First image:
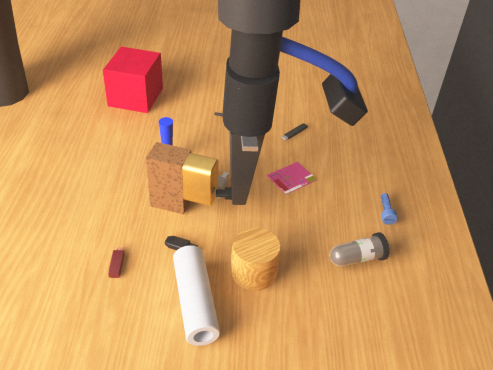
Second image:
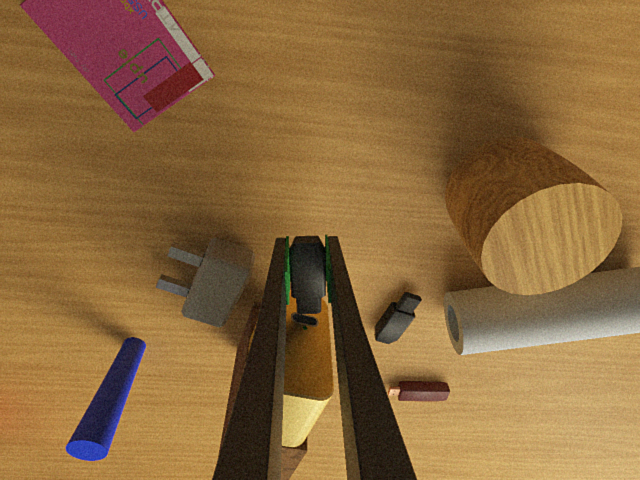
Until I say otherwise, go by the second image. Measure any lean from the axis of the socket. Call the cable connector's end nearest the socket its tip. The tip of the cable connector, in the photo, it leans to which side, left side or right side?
right
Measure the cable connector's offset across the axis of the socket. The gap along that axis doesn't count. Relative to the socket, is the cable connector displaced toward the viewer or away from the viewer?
Away from the viewer
